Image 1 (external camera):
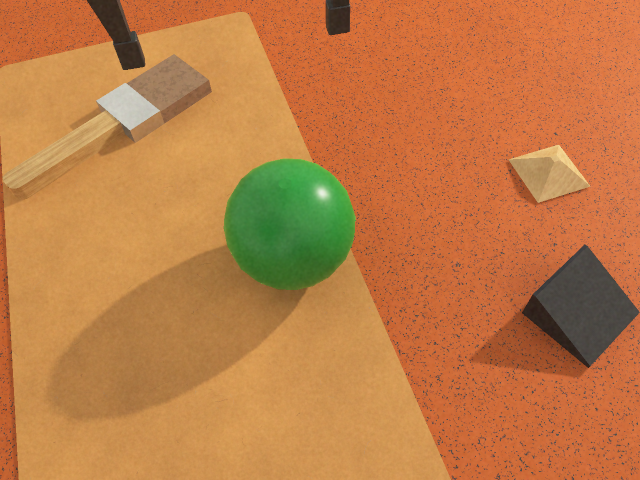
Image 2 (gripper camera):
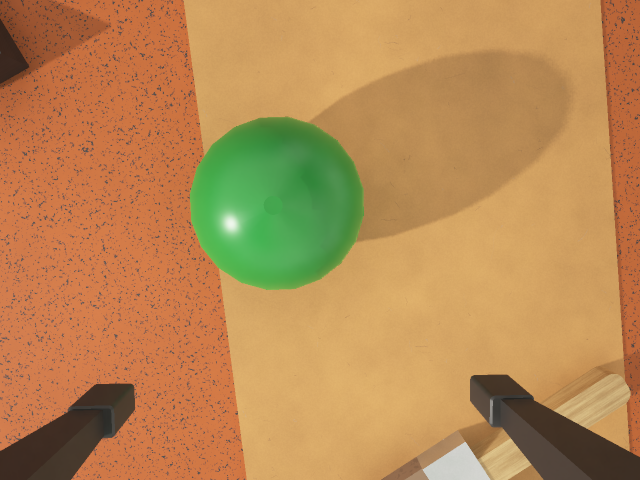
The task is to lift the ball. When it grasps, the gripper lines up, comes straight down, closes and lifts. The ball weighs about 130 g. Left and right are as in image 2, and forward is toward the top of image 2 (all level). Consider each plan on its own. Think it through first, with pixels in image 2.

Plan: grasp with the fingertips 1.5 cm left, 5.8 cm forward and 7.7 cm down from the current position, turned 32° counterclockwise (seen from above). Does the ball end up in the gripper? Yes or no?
Open fingertips: (176, 244) and (359, 126)
Their height above the table: 4.6 cm
Way in: clear.
The fingers overlap it by 2.7 cm from their tips.
Width at the pads: 6.9 cm
Once gripped, the pads press on it about 15° from head-on.
Weight: about 130 g
Center of mass: (278, 204), 0.9 cm horizontally from the middle of where it's gripped
The pads can hold that.
Answer: Yes

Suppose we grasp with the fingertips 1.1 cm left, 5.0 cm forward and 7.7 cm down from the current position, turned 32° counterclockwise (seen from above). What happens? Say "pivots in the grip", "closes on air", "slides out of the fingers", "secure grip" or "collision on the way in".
Open fingertips: (185, 263) and (367, 146)
Their height above the table: 4.6 cm
Way in: clear.
The fingers overlap it by 2.8 cm from their tips.
Width at the pads: 7.0 cm
Once gripped, the pads press on it about 10° from head-on.
Weight: about 130 g
Center of mass: (278, 204), 0.2 cm horizontally from the middle of where it's gripped
The pads can hold that.
Answer: secure grip

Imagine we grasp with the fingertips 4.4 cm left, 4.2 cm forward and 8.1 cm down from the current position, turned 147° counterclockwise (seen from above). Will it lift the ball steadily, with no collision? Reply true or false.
Open fingertips: (104, 165) and (288, 279)
Their height above the table: 4.2 cm
Way in: a finger hits the ball at (293, 279).
Answer: false

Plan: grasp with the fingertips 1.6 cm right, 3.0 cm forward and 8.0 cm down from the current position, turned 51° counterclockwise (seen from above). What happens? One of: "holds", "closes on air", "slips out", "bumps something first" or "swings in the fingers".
Open fingertips: (275, 335) and (407, 169)
Their height above the table: 4.4 cm
Way in: clear.
The fingers overlap it by 1.3 cm from their tips.
They meet a corner or a slope.
That's too steep for friction to hold.
Answer: slips out

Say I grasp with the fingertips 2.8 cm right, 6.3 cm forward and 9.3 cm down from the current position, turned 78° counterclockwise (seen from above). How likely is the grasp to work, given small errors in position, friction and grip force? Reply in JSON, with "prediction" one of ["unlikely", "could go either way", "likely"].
Open fingertips: (345, 273) and (387, 74)
Their height above the table: 3.0 cm
Way in: clear.
The fingers overlap it by 2.3 cm from their tips.
They only catch its edge, so the first finger pushes it aside.
Answer: {"prediction": "unlikely"}
